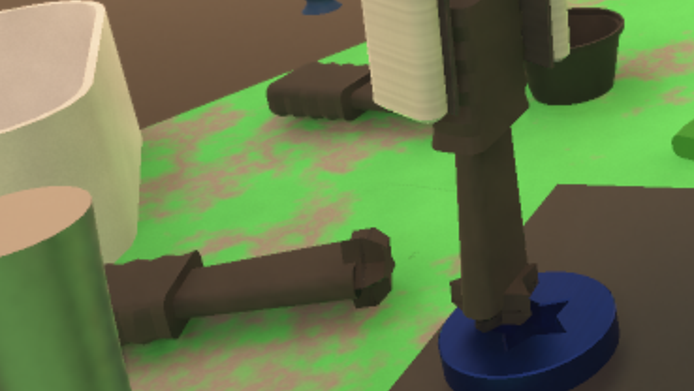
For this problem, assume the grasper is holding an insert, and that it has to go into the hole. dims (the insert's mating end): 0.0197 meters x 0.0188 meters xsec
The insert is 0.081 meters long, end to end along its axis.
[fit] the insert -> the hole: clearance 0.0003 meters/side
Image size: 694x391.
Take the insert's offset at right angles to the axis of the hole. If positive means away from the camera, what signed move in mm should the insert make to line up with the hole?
-4 mm

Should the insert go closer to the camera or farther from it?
Closer

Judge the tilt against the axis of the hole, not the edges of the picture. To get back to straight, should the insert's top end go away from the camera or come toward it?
Away

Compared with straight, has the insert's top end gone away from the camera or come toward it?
Toward

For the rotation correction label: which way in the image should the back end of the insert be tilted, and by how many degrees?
Left, 5°

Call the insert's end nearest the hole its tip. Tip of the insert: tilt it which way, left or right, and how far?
5° to the right

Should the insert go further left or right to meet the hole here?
right
